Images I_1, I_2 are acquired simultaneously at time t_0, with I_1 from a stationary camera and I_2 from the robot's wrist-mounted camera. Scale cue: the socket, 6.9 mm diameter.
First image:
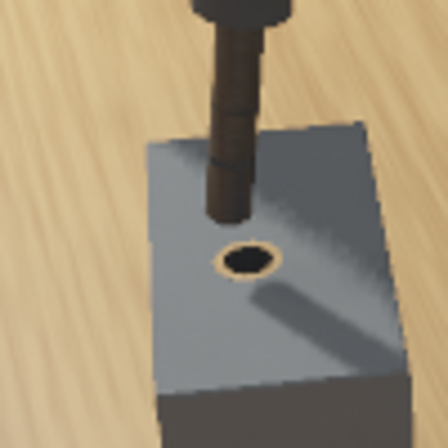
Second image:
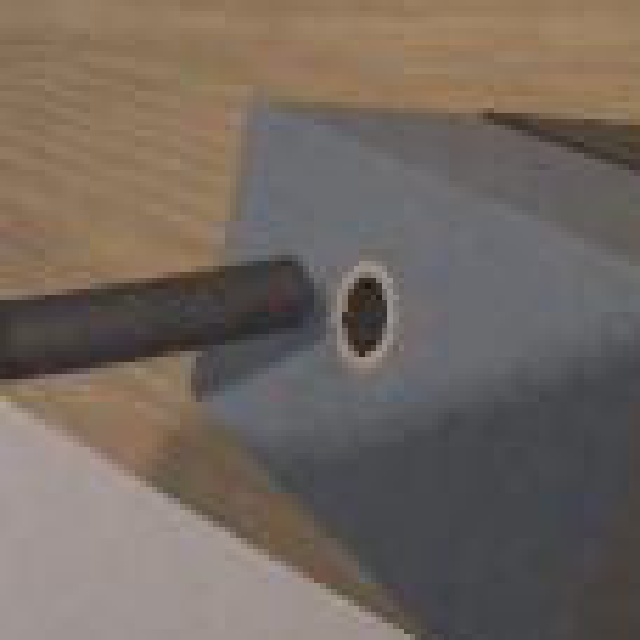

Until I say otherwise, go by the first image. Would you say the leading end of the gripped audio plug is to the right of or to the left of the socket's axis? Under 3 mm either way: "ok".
ok

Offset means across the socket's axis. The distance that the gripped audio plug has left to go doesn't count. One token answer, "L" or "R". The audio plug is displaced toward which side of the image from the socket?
L

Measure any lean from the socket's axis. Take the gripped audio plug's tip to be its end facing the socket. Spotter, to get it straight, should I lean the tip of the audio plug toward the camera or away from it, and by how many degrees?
Away from the camera, 3°

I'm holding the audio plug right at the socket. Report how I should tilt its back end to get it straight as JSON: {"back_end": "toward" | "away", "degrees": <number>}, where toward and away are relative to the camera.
{"back_end": "toward", "degrees": 3}

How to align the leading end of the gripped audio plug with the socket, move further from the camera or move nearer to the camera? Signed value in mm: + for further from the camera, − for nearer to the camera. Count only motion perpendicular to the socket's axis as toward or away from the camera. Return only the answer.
0

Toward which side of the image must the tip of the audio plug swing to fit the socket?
Right

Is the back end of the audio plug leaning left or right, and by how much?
Right, 10°
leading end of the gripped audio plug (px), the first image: (228, 218)
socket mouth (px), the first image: (248, 260)
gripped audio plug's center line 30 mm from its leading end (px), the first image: (241, 7)
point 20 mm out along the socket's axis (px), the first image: (232, 132)
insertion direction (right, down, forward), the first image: [0.04, 0.73, 0.68]
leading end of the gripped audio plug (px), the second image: (299, 290)
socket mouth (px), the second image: (364, 315)
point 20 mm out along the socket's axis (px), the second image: (165, 312)
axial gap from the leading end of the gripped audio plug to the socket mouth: 7 mm
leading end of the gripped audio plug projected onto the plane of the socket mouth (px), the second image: (367, 291)
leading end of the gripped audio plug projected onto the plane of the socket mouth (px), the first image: (233, 263)
